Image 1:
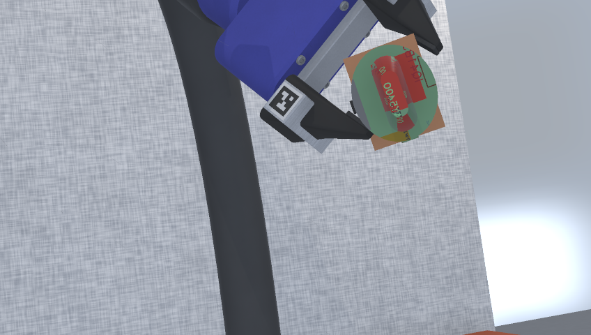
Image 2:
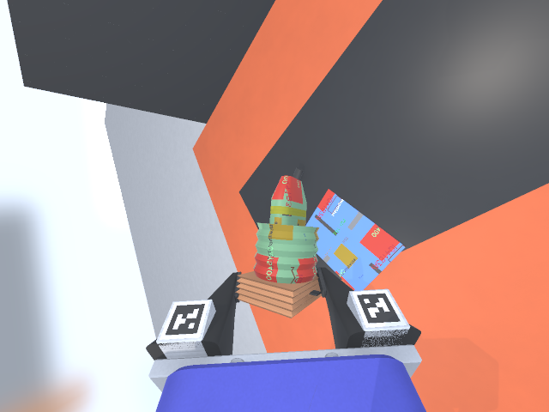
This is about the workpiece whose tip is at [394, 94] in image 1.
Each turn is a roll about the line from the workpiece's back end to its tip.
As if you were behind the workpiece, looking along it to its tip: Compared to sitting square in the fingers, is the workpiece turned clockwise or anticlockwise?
Anticlockwise
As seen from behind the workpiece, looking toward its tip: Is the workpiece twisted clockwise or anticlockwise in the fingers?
Anticlockwise
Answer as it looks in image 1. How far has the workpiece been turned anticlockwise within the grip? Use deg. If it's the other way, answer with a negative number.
-32
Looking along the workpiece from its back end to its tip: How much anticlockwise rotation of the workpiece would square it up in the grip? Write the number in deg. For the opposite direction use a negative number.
-32
